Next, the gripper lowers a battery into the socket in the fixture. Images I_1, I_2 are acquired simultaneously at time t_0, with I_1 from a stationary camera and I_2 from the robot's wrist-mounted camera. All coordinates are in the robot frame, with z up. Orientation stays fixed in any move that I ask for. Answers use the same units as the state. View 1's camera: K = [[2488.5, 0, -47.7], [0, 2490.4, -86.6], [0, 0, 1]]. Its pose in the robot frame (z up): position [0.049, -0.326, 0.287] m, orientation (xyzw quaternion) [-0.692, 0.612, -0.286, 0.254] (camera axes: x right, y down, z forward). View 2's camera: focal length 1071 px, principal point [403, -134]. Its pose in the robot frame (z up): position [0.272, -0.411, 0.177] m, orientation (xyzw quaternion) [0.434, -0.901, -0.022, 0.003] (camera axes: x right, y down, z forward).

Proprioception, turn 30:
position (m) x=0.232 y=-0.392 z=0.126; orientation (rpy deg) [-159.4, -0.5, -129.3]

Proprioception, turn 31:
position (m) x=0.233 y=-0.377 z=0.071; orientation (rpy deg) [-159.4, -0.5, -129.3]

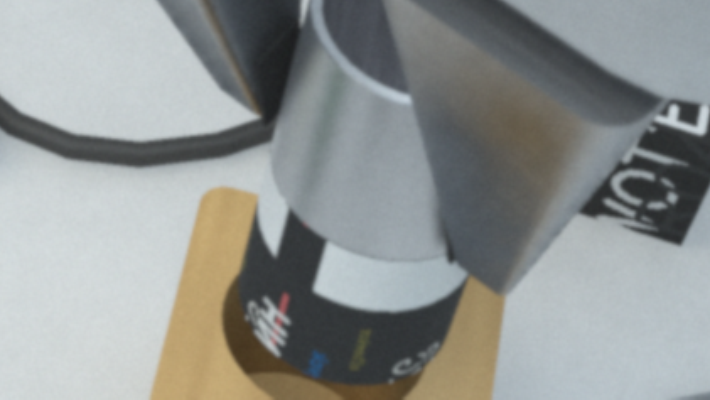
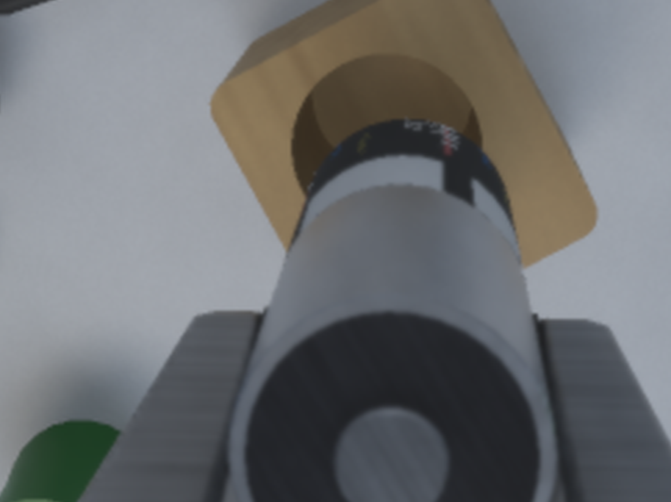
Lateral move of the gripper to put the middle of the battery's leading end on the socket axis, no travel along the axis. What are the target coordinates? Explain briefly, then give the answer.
Now at x=0.233 y=-0.377 z=0.071
Move by x=0.006 y=-0.001 z=0.000
x: 0.233 + 0.006 = 0.239
y: -0.377 - 0.001 = -0.378
z: 0.071 + 0.000 = 0.071
Answer: x=0.239 y=-0.378 z=0.071
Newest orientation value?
[-159.4, -0.5, -129.3]
